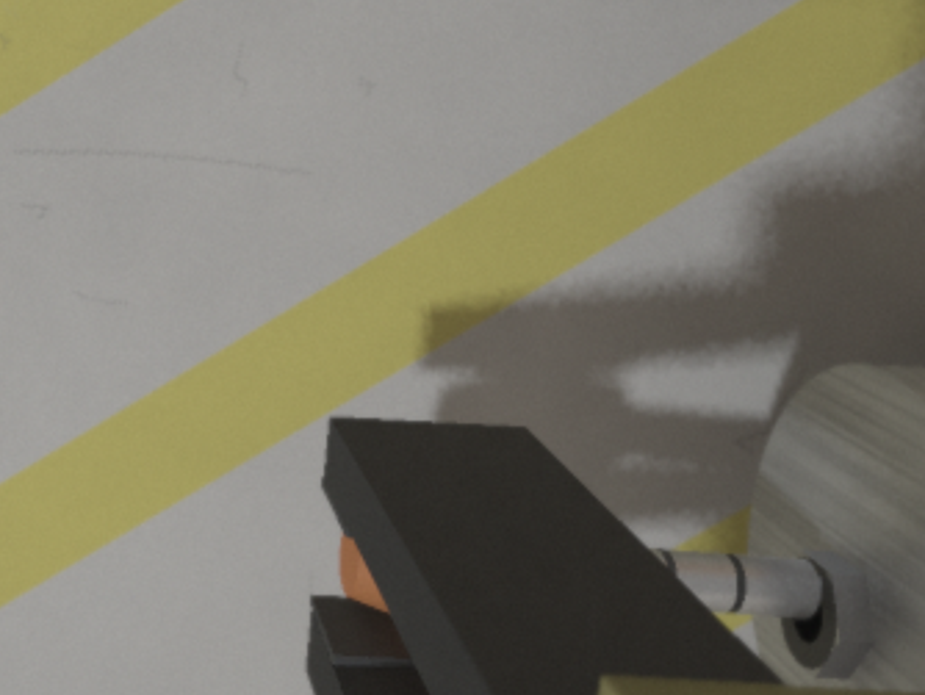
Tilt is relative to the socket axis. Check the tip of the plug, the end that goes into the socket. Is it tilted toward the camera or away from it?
Away from it
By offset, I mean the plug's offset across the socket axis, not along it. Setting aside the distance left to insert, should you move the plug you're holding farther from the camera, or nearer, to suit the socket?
Farther
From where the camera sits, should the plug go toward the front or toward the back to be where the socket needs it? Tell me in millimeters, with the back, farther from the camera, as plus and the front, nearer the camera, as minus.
+3.7 mm
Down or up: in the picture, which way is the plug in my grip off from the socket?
up
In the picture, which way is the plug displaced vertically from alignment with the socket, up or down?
Up
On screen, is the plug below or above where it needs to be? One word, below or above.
above
